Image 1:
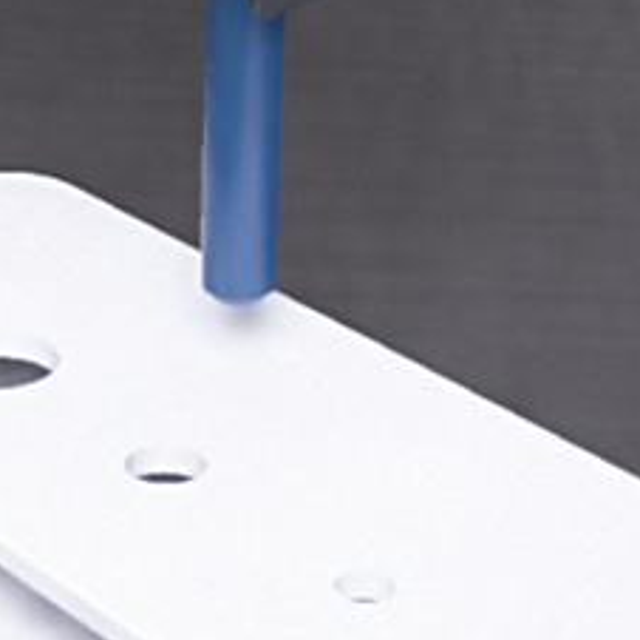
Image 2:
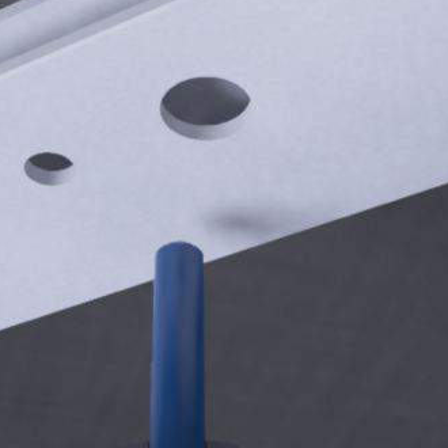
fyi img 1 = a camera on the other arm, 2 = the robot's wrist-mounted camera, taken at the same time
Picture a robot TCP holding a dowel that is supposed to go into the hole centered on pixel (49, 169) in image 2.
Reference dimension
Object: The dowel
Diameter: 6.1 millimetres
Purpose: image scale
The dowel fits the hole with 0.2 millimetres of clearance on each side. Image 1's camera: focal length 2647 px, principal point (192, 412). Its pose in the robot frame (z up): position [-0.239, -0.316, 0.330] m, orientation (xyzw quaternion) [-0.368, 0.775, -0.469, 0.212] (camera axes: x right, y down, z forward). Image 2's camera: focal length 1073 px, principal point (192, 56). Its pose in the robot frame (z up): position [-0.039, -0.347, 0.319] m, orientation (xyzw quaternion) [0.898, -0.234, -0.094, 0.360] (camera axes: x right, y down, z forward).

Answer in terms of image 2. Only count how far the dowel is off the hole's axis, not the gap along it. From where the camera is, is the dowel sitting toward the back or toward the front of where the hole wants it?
back
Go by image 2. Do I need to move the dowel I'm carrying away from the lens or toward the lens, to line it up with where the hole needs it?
I need to move it toward the lens.
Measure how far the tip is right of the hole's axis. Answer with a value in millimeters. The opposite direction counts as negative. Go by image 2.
+17
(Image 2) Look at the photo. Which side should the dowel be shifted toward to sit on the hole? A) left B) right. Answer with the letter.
A
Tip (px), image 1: (238, 294)
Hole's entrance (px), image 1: (165, 464)
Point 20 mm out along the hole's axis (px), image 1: (168, 222)
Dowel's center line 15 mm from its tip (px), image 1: (242, 120)
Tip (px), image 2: (179, 250)
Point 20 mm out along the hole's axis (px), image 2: (32, 307)
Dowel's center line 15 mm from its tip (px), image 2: (178, 357)
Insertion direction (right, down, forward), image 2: [0.00, -0.69, 0.72]
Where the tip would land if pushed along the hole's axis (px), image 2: (179, 212)
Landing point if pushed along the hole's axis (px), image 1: (236, 361)
